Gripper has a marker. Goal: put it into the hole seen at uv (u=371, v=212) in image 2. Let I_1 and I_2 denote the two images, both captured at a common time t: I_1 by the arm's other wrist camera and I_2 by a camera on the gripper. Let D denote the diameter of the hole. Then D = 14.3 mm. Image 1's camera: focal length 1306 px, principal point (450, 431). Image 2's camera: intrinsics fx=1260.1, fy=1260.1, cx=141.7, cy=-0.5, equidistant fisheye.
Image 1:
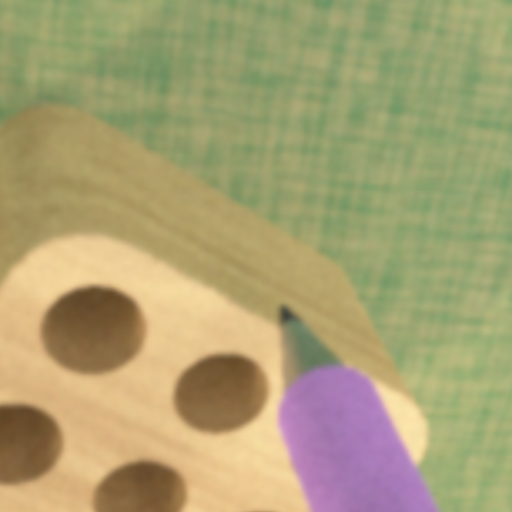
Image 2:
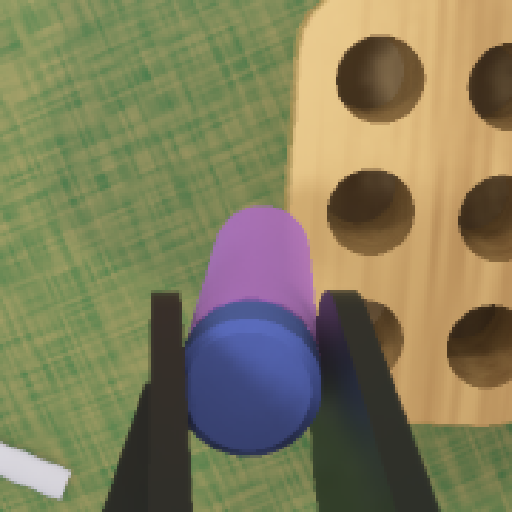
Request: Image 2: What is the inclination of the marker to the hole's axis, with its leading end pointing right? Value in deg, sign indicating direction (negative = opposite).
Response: 0
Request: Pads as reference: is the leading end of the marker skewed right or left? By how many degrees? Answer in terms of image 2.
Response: Right, 6°
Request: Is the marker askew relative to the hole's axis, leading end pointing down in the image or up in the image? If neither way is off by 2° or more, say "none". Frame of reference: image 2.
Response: none
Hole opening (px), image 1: (221, 394)
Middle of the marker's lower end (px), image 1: (283, 308)
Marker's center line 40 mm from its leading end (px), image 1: (355, 470)
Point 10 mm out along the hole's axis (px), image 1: (234, 432)
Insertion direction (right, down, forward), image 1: [-0.32, -0.56, 0.77]
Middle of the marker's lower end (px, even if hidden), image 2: (265, 219)
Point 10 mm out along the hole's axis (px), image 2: (375, 222)
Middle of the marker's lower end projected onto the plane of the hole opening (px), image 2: (265, 217)
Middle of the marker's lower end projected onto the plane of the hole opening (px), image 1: (279, 301)
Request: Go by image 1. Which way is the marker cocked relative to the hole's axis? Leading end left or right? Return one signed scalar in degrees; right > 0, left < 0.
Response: 0
